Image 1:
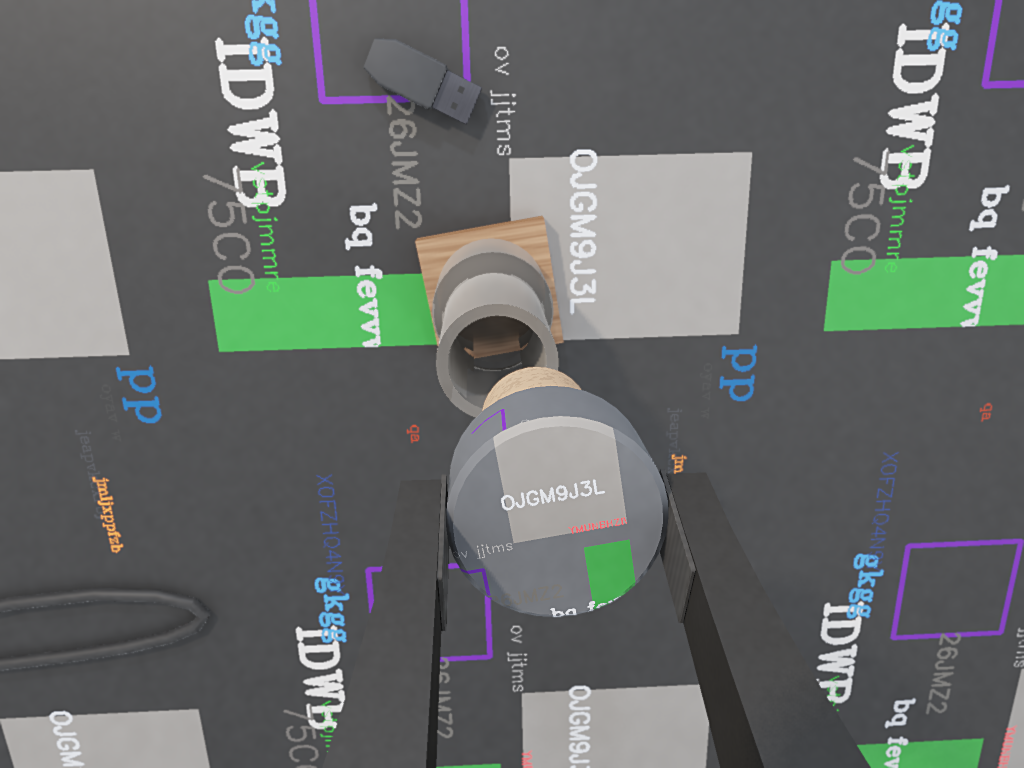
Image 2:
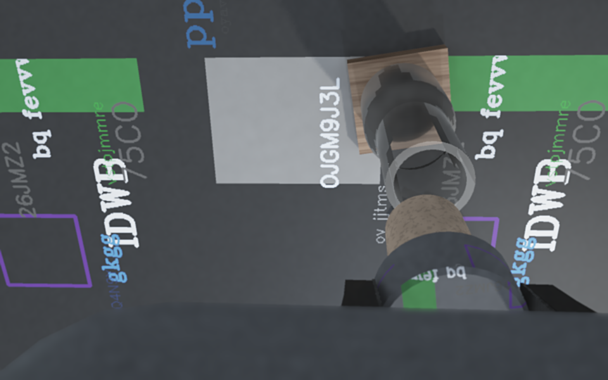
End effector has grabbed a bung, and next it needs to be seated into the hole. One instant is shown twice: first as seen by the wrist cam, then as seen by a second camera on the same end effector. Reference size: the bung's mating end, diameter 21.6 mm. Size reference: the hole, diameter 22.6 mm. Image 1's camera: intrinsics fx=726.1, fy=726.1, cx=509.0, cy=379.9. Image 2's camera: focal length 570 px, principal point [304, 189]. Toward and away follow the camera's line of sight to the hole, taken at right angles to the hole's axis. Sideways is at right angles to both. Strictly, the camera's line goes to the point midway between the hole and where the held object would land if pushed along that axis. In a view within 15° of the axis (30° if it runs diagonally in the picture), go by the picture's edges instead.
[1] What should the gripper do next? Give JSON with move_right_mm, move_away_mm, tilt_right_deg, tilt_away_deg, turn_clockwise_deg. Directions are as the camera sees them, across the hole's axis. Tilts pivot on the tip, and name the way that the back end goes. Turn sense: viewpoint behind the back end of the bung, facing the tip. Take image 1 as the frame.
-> {"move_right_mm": -6.2, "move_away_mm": -2.2, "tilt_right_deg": 0, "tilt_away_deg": 1, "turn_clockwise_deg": 0}
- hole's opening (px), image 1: [497, 364]
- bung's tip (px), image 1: [535, 419]
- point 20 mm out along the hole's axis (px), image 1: [499, 392]
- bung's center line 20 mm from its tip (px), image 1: [545, 462]
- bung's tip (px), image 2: [424, 229]
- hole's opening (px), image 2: [430, 183]
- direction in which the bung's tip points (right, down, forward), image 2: [0.05, -0.44, 0.89]
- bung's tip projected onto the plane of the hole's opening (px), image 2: [409, 178]
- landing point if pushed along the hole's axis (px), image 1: [525, 369]
